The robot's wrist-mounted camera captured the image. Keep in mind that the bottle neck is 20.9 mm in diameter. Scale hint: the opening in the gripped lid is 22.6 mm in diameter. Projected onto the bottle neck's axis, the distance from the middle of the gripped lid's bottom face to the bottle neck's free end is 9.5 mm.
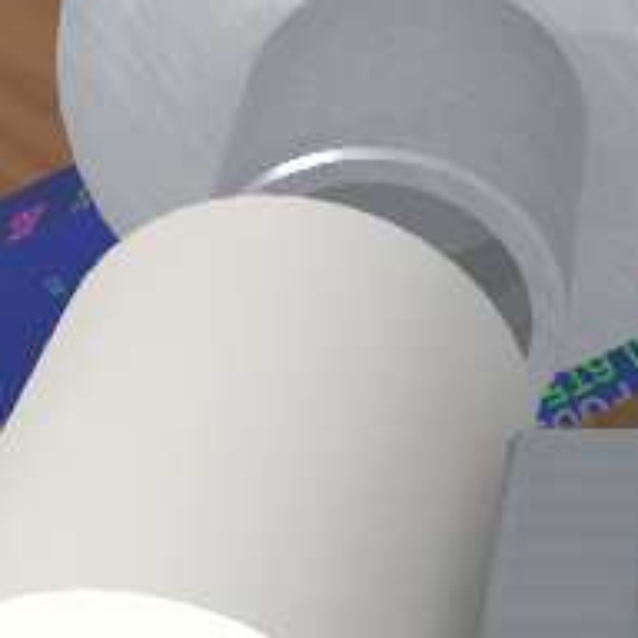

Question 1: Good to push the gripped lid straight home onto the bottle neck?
No. Tilt the gripped lid's rear end 5° right, pivoting on its leading end. Shift the gripped lid 3.1 mm right and 0.9 mm away from the camera. Then guide it straight on.
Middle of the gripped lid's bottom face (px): [294, 404]
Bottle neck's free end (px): [374, 319]
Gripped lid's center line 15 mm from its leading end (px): [217, 608]
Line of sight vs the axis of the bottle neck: 36°
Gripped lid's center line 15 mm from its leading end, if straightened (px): [245, 610]
